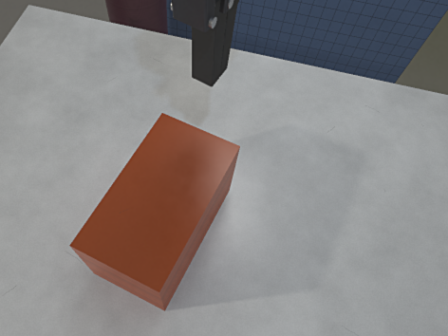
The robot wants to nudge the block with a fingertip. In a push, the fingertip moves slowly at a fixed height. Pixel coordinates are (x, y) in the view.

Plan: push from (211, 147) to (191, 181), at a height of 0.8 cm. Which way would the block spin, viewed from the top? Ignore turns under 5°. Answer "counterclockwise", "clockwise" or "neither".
neither
